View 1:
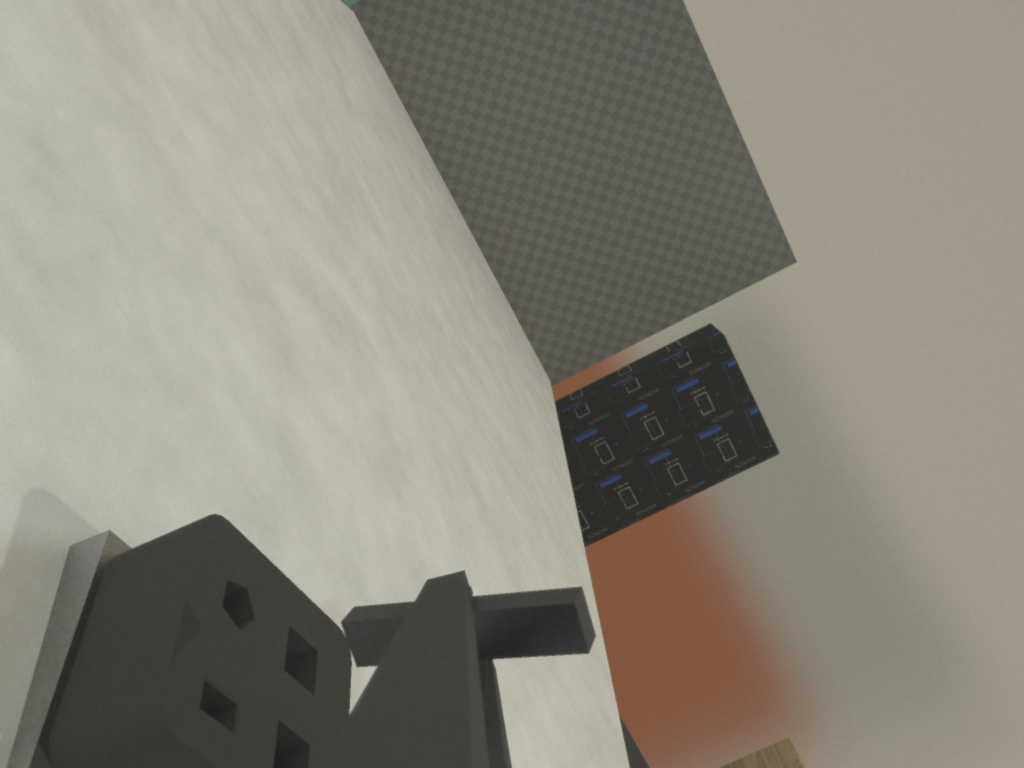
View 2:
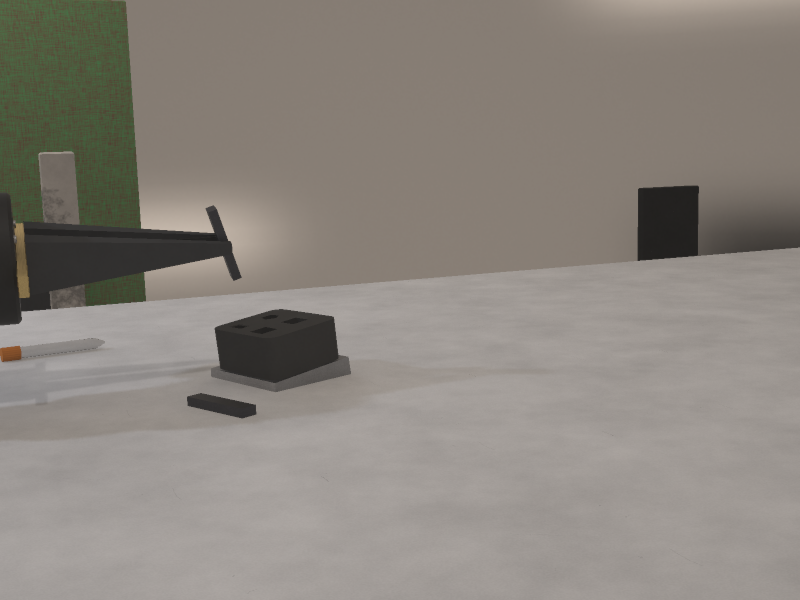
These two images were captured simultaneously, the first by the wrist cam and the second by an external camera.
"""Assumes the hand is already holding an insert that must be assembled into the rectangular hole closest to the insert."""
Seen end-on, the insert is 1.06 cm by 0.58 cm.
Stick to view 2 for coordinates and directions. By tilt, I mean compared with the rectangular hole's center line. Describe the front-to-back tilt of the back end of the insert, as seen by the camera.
Leaning toward the camera
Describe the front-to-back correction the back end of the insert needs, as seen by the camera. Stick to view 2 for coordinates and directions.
Leaning away from the camera
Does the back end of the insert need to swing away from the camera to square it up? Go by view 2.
Yes
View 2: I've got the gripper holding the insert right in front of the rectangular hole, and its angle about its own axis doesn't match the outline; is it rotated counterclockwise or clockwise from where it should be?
It's rotated 26° clockwise from where it should be.
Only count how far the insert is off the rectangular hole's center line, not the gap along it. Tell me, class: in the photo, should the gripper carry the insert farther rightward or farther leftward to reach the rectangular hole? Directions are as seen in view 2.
It should carry it farther leftward.
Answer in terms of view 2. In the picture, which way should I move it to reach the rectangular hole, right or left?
left
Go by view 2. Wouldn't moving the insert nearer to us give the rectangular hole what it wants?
Yes
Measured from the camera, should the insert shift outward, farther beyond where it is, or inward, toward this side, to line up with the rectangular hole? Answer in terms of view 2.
Inward
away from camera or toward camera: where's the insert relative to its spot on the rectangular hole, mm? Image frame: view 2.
away from camera, 2.9 mm
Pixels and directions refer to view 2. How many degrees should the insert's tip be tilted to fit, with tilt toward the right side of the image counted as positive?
-11°
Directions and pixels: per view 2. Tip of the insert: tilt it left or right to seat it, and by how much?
Left by 11°
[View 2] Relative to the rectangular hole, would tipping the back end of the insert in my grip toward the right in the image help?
Yes
